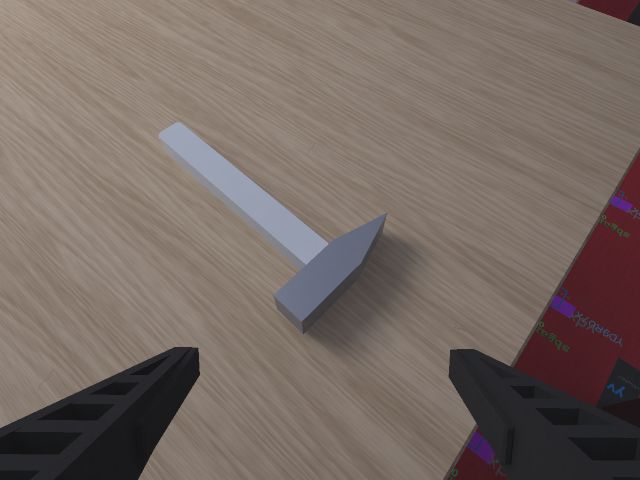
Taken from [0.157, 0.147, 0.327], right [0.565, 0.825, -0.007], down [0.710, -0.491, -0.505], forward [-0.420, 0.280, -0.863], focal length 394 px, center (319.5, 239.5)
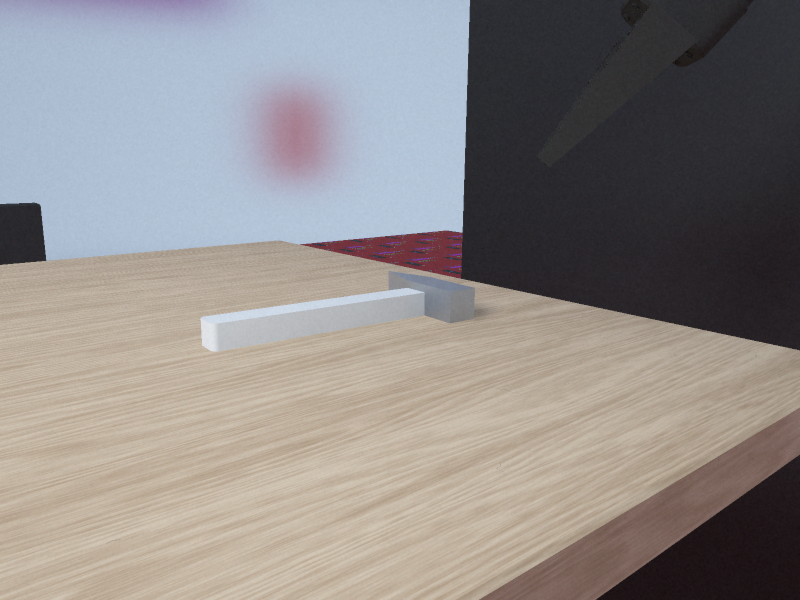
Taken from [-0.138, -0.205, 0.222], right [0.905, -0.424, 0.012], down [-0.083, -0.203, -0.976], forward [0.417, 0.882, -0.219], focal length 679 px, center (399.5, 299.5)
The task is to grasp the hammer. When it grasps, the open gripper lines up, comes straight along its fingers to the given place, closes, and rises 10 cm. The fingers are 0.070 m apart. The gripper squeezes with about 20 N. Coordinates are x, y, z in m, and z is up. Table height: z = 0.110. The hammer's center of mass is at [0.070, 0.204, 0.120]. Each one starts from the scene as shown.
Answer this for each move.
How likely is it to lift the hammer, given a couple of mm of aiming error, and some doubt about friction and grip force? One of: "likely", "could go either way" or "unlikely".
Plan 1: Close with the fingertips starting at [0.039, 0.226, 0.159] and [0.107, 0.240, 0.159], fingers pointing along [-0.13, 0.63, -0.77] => unlikely
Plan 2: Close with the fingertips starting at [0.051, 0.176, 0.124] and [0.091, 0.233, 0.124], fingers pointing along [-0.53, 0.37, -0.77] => could go either way
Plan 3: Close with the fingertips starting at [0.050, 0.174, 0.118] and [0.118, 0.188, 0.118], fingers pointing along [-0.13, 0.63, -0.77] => likely
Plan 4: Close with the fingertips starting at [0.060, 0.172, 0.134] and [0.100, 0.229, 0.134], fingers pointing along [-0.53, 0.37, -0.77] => unlikely
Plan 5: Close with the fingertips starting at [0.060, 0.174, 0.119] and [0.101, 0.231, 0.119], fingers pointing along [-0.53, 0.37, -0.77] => likely
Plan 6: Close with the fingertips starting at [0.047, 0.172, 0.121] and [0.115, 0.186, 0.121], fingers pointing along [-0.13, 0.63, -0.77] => likely
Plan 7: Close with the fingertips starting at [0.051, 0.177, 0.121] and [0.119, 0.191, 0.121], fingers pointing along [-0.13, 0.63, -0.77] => likely
